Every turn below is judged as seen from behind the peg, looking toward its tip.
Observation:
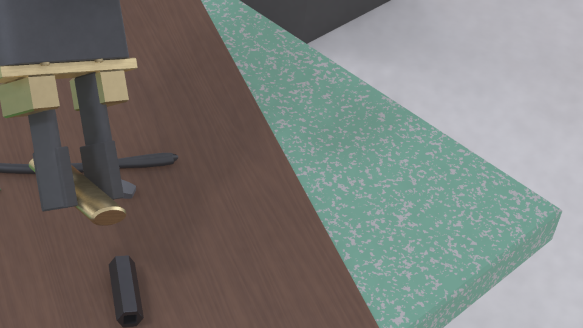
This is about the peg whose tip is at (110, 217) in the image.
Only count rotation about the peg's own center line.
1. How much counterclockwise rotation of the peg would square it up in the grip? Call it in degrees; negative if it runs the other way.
-6
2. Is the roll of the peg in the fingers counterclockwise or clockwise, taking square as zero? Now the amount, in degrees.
6 degrees counterclockwise
